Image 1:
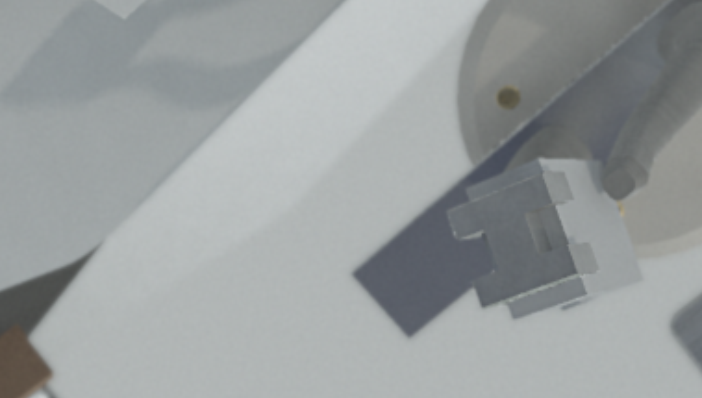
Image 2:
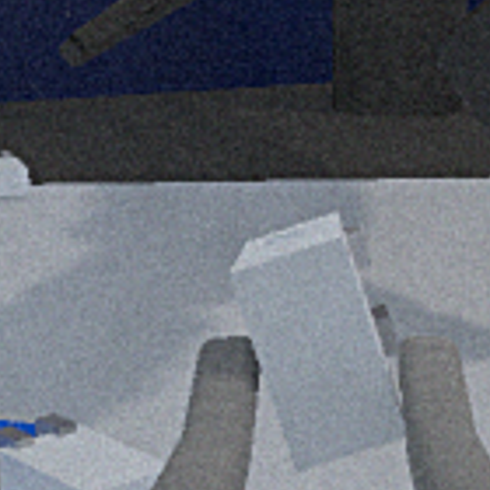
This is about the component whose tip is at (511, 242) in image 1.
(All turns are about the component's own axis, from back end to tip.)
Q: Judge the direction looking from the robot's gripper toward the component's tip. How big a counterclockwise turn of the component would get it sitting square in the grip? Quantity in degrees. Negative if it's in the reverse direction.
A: -18

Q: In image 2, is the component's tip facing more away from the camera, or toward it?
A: Away

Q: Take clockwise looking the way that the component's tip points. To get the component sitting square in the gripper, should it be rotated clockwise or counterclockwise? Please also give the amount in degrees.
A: 18° clockwise

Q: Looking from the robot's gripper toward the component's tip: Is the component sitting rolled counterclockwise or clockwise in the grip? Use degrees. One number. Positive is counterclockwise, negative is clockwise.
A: 18
